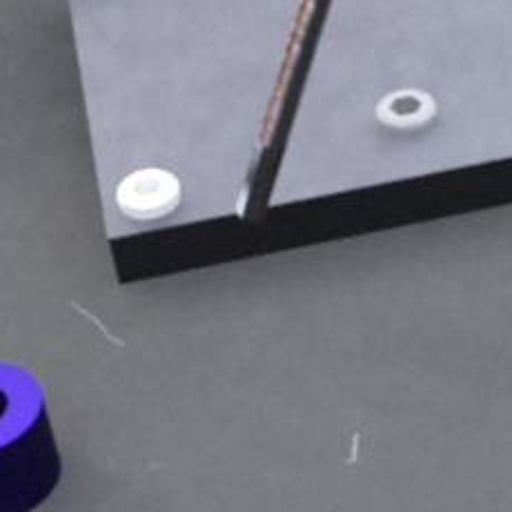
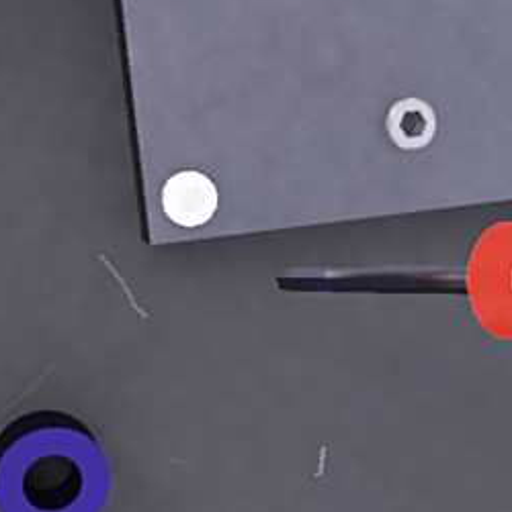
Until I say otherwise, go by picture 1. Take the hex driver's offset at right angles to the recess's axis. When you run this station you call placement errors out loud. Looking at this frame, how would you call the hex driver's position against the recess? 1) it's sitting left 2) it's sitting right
1
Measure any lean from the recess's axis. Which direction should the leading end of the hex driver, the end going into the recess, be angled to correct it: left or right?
right
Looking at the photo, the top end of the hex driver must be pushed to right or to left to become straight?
left
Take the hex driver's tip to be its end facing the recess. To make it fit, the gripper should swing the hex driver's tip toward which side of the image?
Right
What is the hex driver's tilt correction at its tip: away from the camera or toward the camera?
The tip needs 5° away from the camera.
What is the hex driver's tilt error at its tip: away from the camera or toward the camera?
The tip is off by 5° toward the camera.
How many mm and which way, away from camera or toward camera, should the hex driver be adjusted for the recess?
19.5 mm away from the camera.
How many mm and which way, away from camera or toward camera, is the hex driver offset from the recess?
19.5 mm toward the camera.
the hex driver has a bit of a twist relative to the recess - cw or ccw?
cw
